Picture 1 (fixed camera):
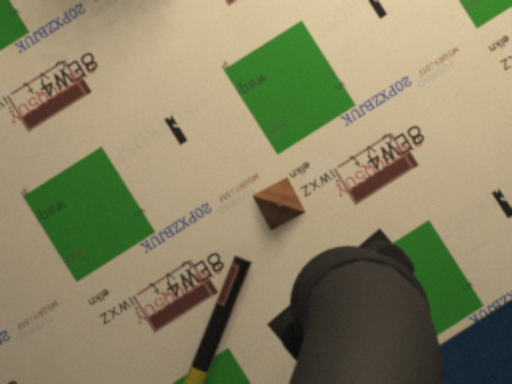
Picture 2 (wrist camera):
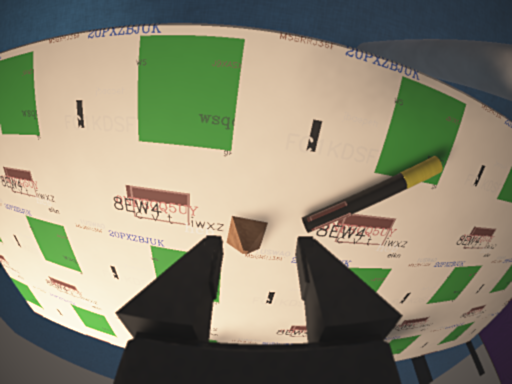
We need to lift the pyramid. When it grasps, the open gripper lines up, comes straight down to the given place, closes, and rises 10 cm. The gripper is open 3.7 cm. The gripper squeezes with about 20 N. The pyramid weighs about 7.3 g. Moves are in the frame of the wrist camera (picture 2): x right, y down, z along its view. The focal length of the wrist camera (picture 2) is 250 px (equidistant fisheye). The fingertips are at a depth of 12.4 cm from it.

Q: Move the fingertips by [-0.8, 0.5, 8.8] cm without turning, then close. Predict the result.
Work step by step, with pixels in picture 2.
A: Open fingertips: [227, 229] and [270, 230]
Their height above the table: 2.0 cm
Way in: clear.
Between the pads: nothing. They close 0.7 cm to the side of it.
Answer: The fingers miss it, and close on air.

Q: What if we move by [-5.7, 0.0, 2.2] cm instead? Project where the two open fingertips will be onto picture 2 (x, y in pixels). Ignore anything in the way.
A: [140, 234] and [195, 237]

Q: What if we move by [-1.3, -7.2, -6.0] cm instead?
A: [160, 47] and [281, 40]

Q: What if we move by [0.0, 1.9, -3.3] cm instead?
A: [213, 308] and [307, 309]

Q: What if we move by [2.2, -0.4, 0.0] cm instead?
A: [267, 236] and [338, 236]

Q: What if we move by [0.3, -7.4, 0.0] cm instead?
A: [228, 102] and [299, 103]

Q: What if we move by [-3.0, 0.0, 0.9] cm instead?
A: [171, 240] and [237, 242]

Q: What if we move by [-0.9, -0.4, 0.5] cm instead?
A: [208, 235] and [278, 236]

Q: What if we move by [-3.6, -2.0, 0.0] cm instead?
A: [156, 204] and [225, 205]
